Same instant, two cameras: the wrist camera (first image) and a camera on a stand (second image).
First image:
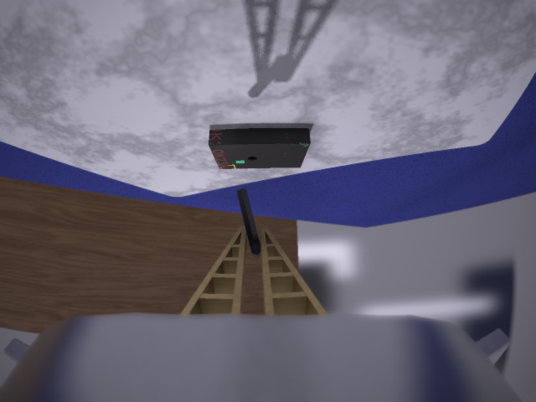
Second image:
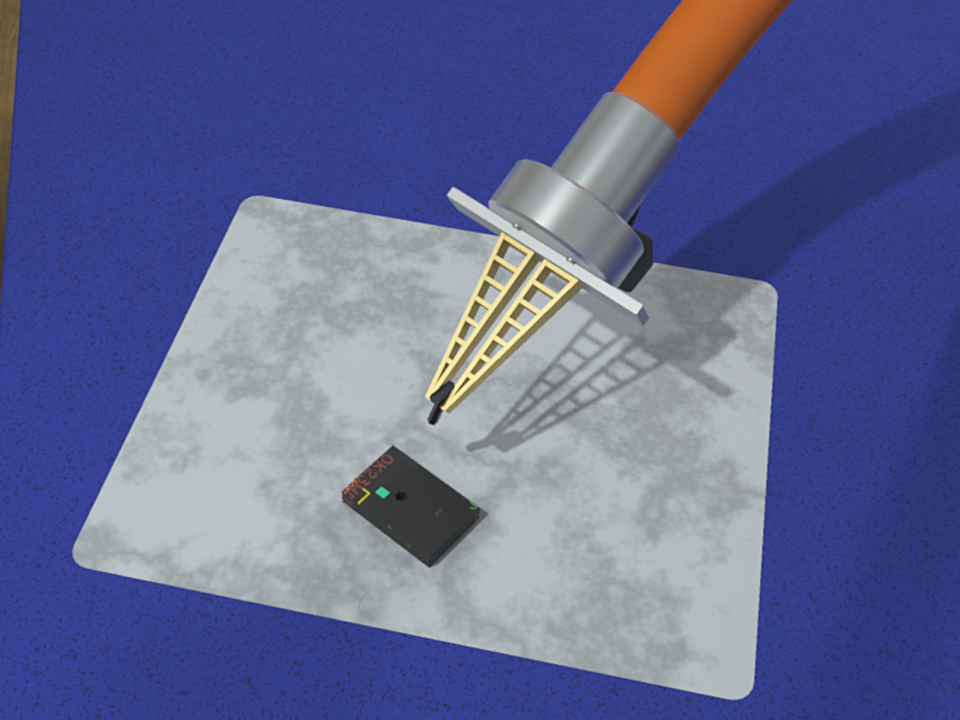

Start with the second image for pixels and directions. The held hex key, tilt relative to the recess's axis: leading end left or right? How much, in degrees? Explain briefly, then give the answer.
Leading end at (432, 421)
30 mm back along its center line: (447, 388)
If it were straight, that would be at (432, 384)
The difference has a component of 14.7 px right
At about 2.05 px/mm, that's 14.7 / 2.05 = 7.2 mm
Its back end leans asin(7.2 / 30) = 14° that way, so its leading end points left
So: left, 14°

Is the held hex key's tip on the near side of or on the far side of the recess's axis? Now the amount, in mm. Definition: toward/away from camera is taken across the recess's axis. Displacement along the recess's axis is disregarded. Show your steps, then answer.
The second image: leading end at (432, 421), recess at (401, 495)
The first image: leading end at (241, 190), recess at (252, 158)
Let g be the gap along the axis, d the offset away from the second image's camera, and s the offset to the right in the second image
s ≈ 15.8 mm
In the second image it looks 37.0 mm out along the axis: 0.56 g + 0.83 d - 0.02 s = 37.0
In the first image it looks 16.1 mm out along the axis: 0.91 g - 0.3 d - 0.28 s = 16.1
Solving: g = 30.6 mm, d = 24.3 mm
So: far side, 24.3 mm

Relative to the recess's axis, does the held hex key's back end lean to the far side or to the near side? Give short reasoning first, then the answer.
Leading end at (432, 421)
30 mm back along its center line: (447, 388)
If it were straight, that would be at (432, 384)
The difference has a component of 3.6 px to the near side
At about 1.59 px/mm, that's 3.6 / 1.59 = 2.3 mm
Its back end leans asin(2.3 / 30) = 4° that way, so its leading end points to the far side
So: near side
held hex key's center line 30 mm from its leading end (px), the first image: (255, 248)
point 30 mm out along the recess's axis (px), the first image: (252, 202)
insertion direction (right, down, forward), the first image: [-0.03, -0.97, 0.24]
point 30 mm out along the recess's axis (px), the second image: (400, 461)
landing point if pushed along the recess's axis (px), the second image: (431, 456)
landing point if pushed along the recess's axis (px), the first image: (242, 137)

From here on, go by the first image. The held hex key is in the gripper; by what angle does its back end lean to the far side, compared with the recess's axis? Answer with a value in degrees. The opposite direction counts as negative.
-7

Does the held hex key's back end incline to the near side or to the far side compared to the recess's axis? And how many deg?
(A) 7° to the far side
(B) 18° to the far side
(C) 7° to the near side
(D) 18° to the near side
C
